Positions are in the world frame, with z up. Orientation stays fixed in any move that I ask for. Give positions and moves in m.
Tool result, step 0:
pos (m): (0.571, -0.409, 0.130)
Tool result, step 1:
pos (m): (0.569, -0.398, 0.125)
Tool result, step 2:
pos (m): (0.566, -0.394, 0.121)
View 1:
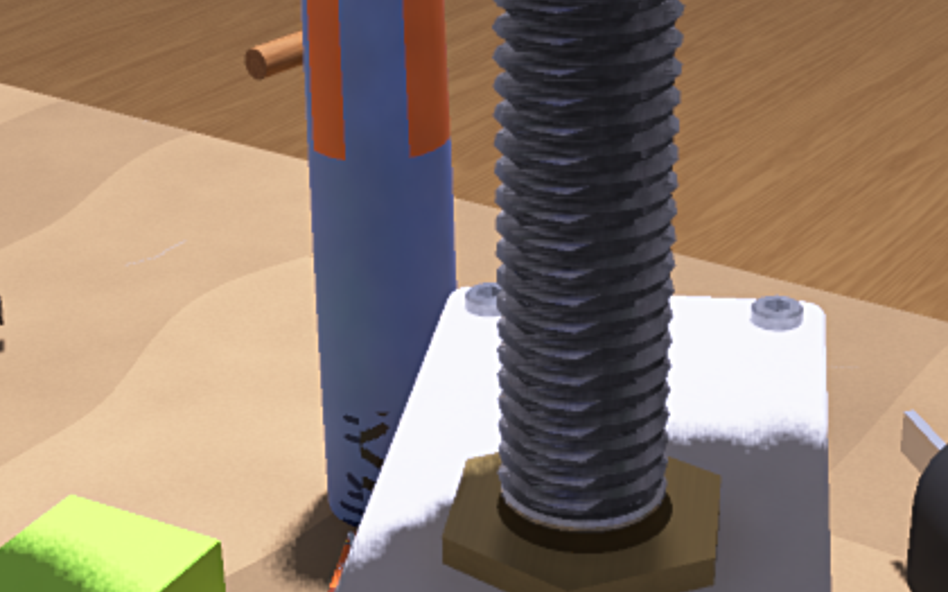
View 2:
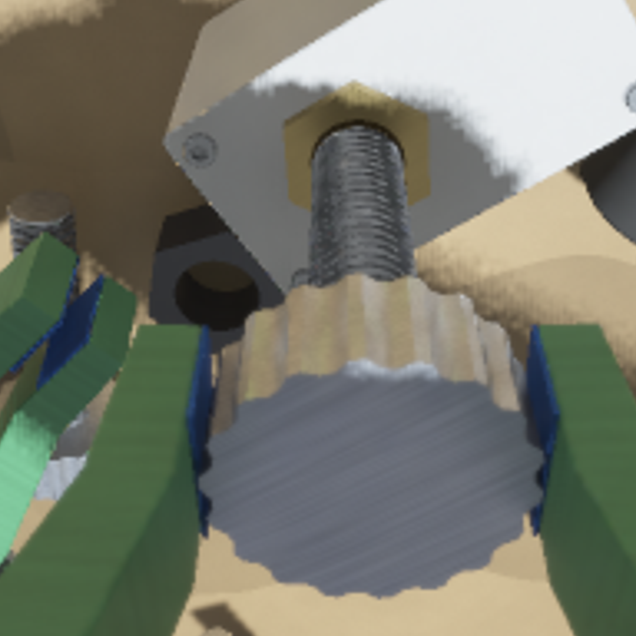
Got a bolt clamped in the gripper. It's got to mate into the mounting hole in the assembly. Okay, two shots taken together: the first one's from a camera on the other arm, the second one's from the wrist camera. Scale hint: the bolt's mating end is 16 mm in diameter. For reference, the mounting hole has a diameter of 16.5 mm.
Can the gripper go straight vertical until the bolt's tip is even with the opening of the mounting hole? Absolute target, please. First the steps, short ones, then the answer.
Now at (0.566, -0.394, 0.121)
Move by (0.000, 0.000, -0.002)
x: 0.566 + 0.000 = 0.566
y: -0.394 + 0.000 = -0.394
z: 0.121 - 0.002 = 0.119
So: (0.566, -0.394, 0.119)

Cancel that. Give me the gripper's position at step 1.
(0.569, -0.398, 0.125)
